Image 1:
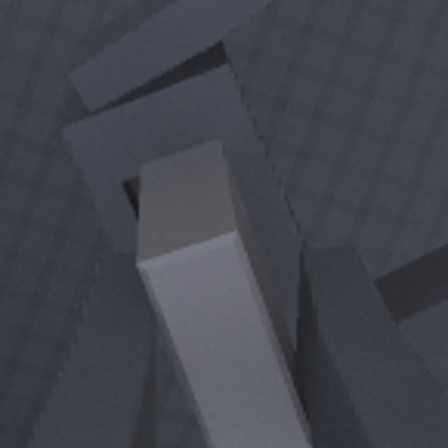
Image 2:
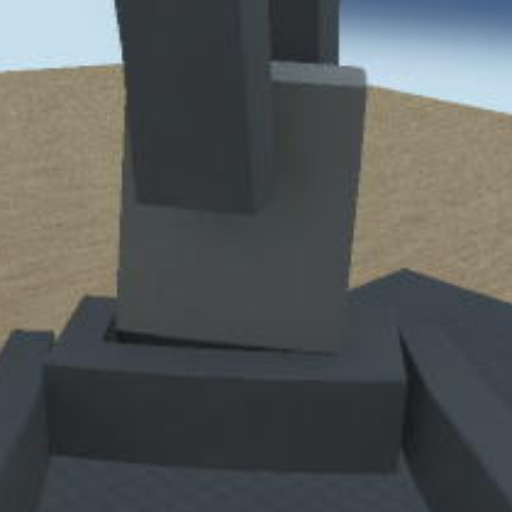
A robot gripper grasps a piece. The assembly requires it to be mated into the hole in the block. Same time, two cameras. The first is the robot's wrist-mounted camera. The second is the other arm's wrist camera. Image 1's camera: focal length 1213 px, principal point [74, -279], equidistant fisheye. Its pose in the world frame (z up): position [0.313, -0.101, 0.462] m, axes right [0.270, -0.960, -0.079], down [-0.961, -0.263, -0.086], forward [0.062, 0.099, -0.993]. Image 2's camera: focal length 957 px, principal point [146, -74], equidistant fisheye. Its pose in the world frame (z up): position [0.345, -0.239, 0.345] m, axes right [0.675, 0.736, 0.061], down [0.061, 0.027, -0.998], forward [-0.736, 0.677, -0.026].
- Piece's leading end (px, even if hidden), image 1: [217, 250]
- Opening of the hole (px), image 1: [205, 264]
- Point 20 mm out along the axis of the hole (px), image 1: [212, 318]
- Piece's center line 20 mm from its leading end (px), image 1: [223, 297]
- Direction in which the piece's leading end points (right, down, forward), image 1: [0.07, 0.08, 0.99]
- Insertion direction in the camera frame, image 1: [0.05, 0.03, 1.00]
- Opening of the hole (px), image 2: [218, 330]
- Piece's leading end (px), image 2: [231, 331]
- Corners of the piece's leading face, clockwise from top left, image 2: [136, 305], [335, 326], [333, 355], [121, 332]
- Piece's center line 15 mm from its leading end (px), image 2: [237, 248]
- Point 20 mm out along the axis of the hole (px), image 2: [220, 221]
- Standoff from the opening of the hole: 0.0014 m
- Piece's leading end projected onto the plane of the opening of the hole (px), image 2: [230, 338]
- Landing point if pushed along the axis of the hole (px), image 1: [216, 246]

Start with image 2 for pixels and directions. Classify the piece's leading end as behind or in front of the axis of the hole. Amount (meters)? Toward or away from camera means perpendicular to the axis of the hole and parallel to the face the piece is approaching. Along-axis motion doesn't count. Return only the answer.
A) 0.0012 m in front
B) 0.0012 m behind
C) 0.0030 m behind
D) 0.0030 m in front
D

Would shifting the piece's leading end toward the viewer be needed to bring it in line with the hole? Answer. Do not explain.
No

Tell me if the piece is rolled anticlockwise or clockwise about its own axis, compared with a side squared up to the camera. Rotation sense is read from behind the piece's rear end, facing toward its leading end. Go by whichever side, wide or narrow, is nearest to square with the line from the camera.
Clockwise

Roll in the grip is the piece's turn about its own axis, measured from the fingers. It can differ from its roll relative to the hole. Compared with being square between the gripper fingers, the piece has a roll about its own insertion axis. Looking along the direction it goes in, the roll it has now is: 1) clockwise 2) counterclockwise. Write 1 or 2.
2

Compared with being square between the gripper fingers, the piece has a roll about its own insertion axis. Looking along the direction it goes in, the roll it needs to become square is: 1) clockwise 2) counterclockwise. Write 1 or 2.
1

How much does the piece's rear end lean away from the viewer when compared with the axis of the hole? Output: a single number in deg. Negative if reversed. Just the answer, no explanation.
0

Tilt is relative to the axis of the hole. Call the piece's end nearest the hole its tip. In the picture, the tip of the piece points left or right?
left

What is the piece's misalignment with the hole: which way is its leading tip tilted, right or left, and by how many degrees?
Left, 3 degrees

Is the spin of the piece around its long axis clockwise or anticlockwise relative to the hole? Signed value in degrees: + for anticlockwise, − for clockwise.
-3

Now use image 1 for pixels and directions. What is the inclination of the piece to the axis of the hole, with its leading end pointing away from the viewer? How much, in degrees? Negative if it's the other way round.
+3

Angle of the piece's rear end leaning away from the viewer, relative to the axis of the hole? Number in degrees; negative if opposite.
-3

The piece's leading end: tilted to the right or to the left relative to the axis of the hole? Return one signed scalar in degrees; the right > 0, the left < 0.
+1
